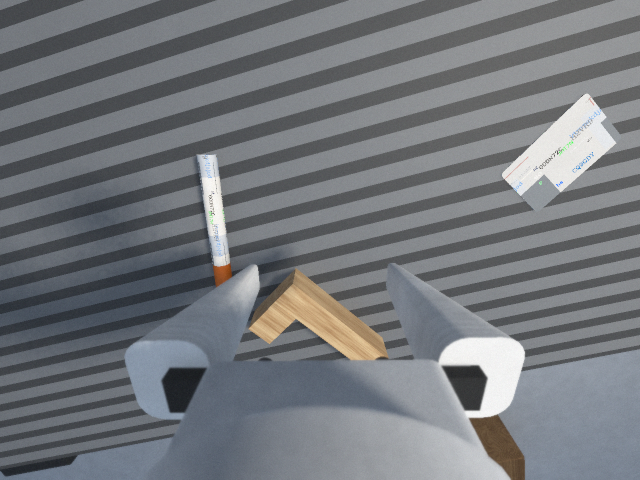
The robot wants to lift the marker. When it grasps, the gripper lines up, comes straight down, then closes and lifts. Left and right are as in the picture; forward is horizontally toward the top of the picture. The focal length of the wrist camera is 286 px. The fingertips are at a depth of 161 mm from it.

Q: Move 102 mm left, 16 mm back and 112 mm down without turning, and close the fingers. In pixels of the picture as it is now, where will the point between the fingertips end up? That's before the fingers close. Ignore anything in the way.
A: (214, 236)

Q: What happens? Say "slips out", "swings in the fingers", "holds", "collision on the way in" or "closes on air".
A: holds
